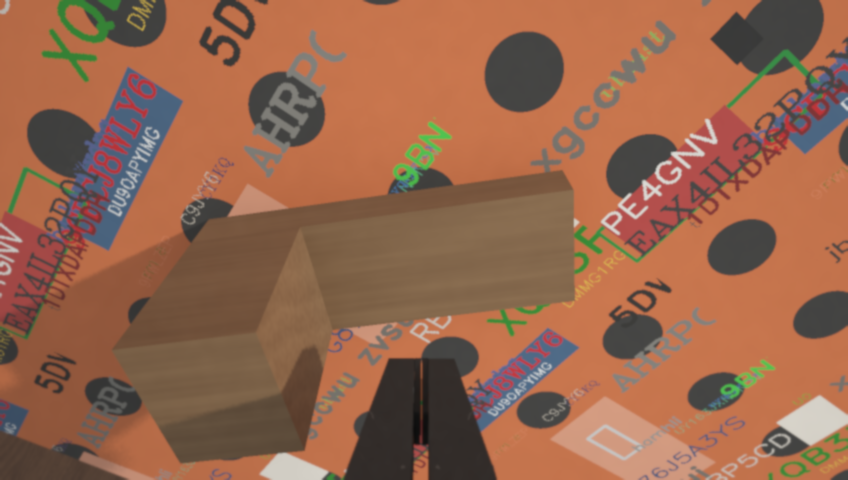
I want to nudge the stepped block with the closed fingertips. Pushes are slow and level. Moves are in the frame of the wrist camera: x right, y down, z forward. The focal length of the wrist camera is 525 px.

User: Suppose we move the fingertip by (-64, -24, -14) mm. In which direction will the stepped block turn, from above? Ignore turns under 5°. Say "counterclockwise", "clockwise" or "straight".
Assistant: counterclockwise

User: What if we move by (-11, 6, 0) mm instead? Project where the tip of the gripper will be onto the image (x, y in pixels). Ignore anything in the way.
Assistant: (381, 395)

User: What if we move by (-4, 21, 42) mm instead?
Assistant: (409, 402)

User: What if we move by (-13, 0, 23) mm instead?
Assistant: (381, 355)

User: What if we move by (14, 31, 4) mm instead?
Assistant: (471, 476)

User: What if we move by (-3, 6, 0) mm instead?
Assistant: (409, 396)

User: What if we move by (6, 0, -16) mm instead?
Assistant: (445, 389)

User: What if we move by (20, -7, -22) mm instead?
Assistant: (503, 367)

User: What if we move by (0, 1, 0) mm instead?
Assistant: (421, 375)
